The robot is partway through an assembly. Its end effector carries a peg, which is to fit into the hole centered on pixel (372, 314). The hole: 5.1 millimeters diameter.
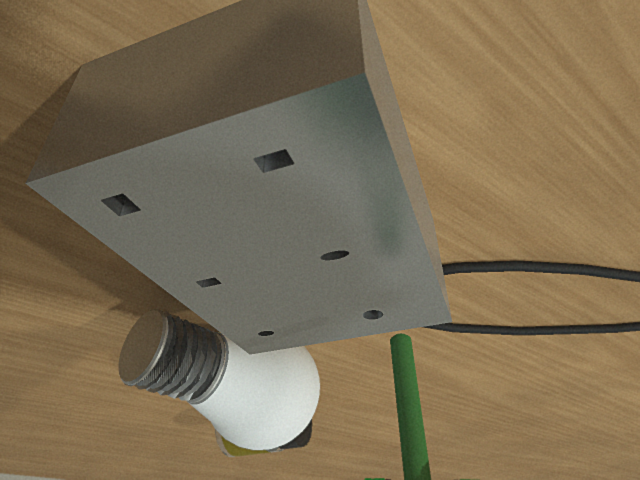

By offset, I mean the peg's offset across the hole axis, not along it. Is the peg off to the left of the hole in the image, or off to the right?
It's off to the right.

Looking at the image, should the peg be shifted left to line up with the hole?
Yes

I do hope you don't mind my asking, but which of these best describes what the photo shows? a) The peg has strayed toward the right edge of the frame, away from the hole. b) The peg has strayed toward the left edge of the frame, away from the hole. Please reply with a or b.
a

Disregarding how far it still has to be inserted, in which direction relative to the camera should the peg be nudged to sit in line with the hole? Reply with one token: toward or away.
away

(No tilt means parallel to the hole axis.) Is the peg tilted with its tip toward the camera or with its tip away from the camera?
It's tilted 12° with its tip away from the camera.

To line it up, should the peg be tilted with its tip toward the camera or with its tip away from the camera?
Tilt it 12° with its tip toward the camera.

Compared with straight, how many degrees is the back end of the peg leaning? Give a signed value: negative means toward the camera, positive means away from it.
-12°
